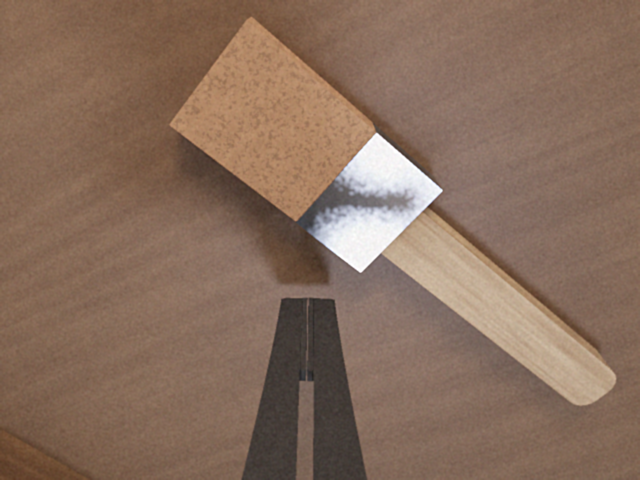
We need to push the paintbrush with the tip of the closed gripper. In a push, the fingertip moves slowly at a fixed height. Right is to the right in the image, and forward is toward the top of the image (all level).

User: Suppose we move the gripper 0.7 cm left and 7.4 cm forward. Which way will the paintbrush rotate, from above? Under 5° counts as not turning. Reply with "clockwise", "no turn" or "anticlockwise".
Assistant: clockwise
